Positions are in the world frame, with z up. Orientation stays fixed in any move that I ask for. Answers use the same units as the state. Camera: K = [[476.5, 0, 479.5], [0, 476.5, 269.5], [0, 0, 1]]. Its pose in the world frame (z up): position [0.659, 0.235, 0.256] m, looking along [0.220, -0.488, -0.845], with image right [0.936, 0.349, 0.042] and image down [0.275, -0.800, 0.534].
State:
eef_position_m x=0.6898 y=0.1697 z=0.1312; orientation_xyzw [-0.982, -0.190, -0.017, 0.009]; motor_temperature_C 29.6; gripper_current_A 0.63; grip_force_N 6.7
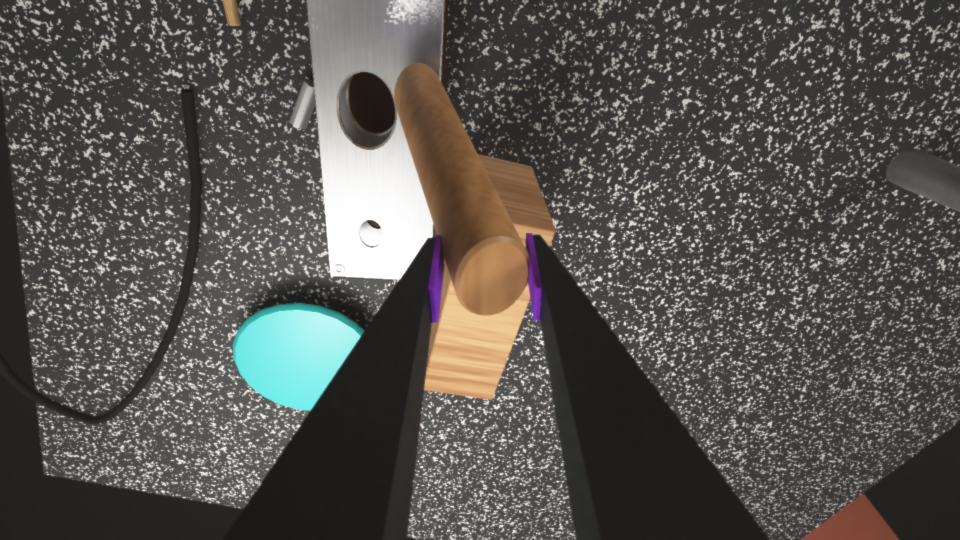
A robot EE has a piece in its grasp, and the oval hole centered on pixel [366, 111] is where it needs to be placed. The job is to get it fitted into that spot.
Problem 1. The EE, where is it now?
x=0.6898 y=0.1697 z=0.1312
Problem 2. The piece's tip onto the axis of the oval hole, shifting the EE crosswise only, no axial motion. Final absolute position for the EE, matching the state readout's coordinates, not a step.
x=0.6687 y=0.1526 z=0.1312
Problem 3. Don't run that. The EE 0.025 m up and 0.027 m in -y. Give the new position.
x=0.6898 y=0.1427 z=0.1562
